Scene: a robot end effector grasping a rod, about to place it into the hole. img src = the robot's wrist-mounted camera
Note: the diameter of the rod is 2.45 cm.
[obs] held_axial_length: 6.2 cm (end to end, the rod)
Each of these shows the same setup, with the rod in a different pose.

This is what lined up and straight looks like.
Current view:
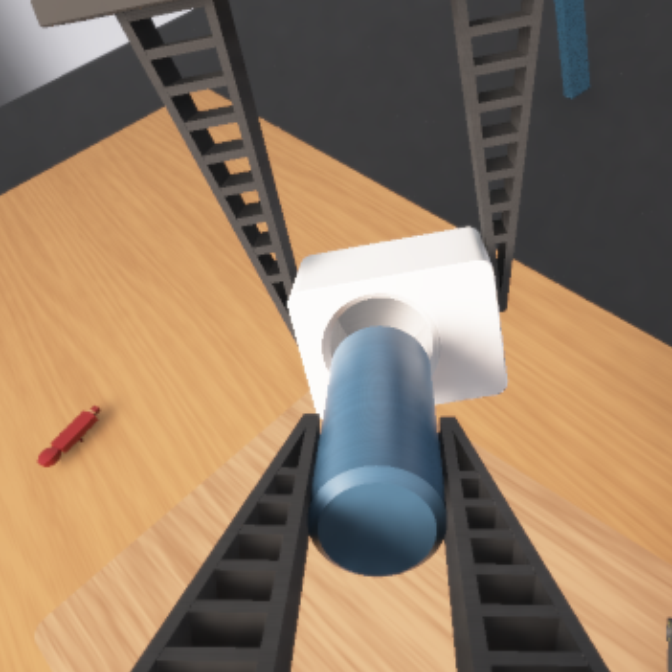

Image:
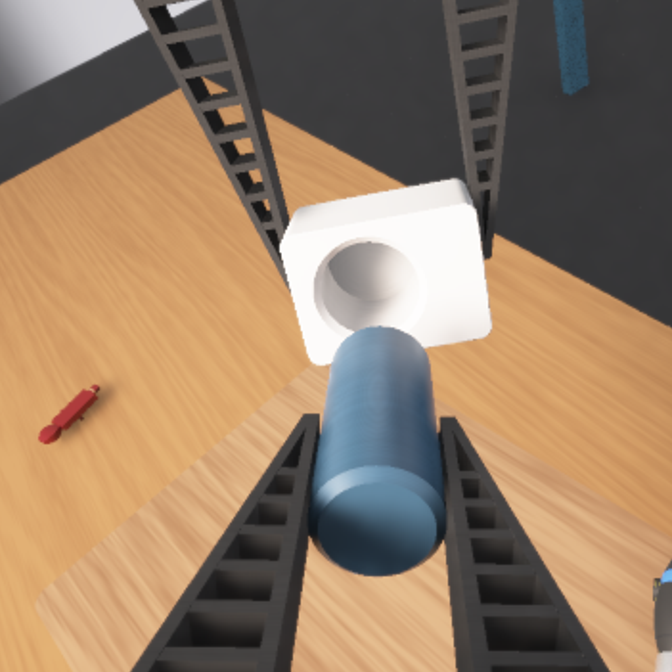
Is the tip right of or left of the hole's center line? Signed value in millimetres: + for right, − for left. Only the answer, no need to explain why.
4
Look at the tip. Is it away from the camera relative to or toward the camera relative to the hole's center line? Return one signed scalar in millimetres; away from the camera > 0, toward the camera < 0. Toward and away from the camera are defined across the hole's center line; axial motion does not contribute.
10
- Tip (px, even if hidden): x=380, y=367
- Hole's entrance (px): x=370, y=292
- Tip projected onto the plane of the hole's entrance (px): x=381, y=327

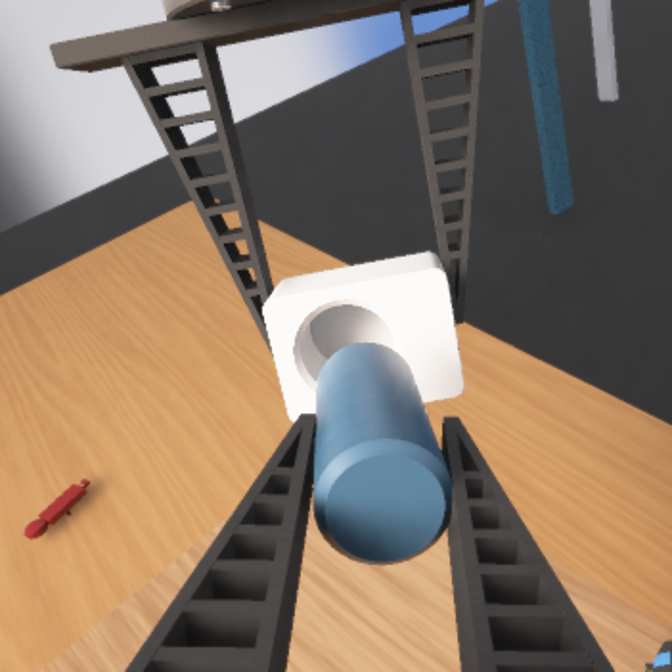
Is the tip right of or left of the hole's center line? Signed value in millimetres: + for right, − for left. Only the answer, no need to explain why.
6
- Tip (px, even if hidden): x=365, y=387
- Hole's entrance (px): x=347, y=352
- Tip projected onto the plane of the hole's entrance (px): x=368, y=354

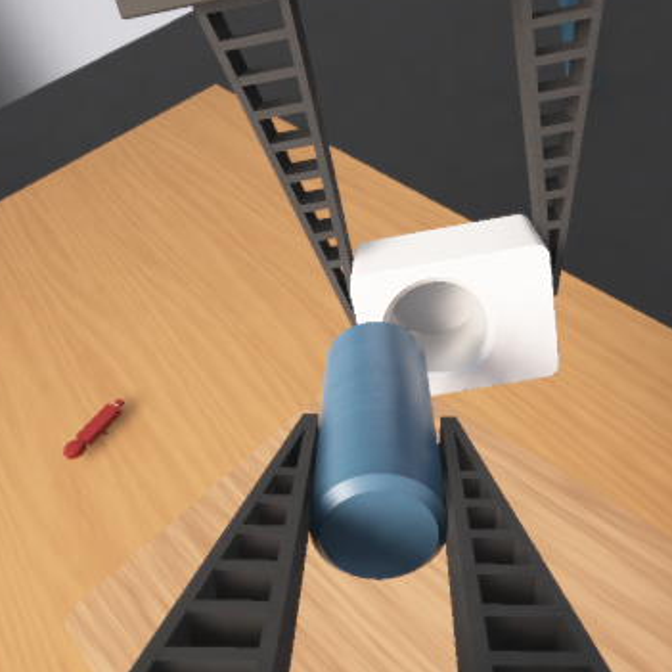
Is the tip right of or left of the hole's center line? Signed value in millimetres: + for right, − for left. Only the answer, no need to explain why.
-17
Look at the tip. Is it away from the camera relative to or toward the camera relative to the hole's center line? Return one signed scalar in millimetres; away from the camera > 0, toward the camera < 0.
-1
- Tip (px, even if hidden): x=375, y=362
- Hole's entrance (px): x=438, y=331
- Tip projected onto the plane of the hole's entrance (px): x=377, y=331

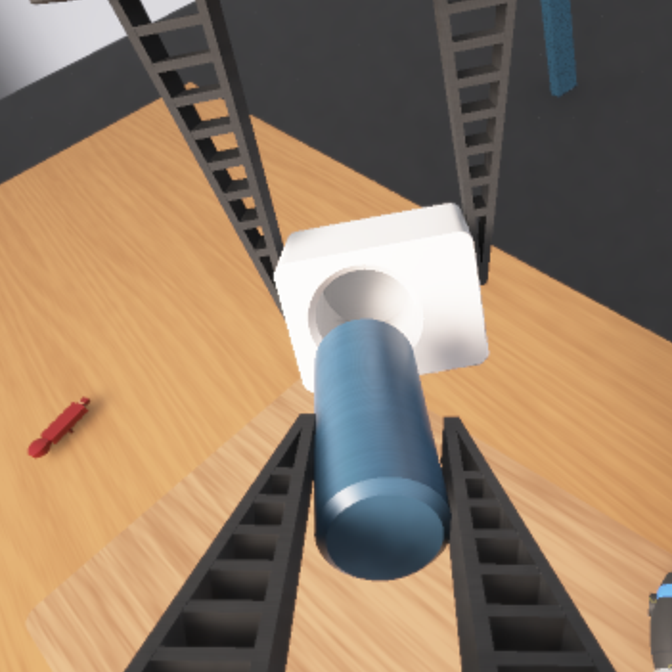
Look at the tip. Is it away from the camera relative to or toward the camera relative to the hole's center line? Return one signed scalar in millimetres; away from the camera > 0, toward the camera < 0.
2
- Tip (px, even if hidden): x=364, y=359
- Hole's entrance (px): x=365, y=320
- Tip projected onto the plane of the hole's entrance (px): x=365, y=326

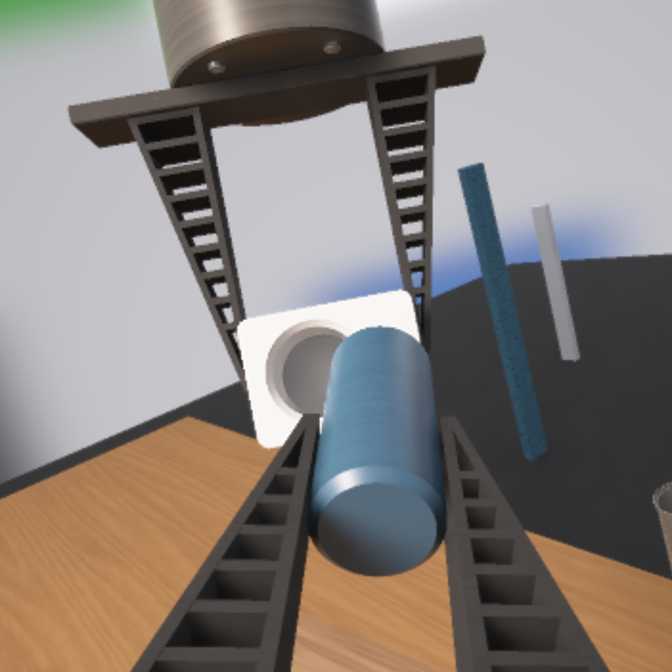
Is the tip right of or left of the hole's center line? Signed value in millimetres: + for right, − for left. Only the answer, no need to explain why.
18
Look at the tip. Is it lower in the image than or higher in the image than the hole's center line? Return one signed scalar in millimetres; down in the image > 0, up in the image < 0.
1
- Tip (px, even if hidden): x=380, y=367
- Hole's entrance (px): x=318, y=371
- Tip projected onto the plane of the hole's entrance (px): x=378, y=373

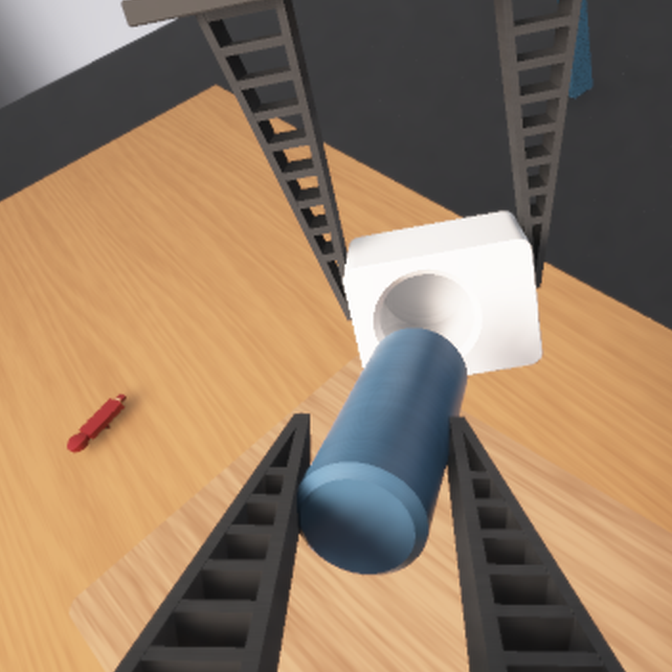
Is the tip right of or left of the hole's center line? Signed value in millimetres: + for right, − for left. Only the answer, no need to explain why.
-3
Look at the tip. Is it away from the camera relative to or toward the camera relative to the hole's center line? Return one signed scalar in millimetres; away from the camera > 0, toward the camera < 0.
-1
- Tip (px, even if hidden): x=419, y=370
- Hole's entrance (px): x=427, y=321
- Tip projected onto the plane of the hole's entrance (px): x=415, y=320

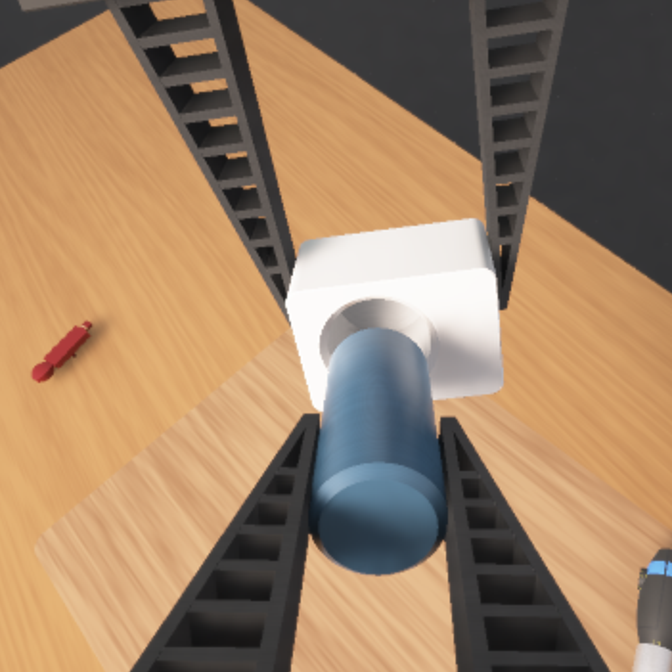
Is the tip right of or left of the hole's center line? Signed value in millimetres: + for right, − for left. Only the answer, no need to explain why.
0
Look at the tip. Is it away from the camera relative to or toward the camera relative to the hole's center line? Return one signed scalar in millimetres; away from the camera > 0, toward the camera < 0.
0
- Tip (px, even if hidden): x=378, y=370
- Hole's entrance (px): x=379, y=347
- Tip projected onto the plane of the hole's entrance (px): x=379, y=346
